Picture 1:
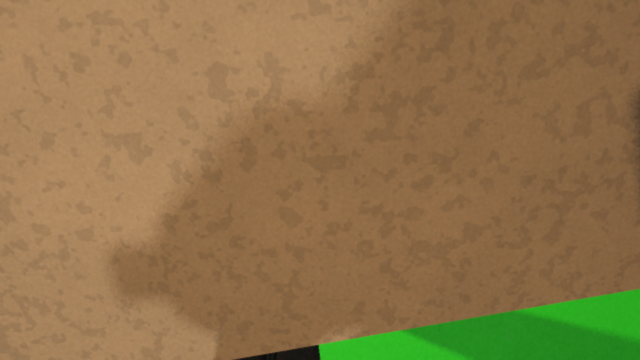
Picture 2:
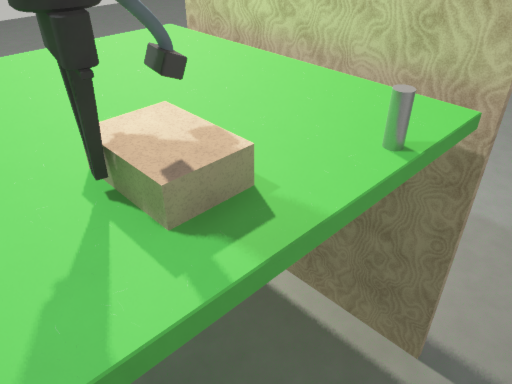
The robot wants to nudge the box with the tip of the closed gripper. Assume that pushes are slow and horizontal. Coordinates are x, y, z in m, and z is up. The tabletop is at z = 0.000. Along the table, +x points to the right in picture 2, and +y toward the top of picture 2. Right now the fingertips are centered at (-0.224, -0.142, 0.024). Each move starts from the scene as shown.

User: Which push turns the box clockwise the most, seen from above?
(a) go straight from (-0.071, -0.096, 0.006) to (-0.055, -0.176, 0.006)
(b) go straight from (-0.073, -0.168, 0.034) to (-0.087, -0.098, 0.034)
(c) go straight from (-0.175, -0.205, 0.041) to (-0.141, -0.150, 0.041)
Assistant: (a)
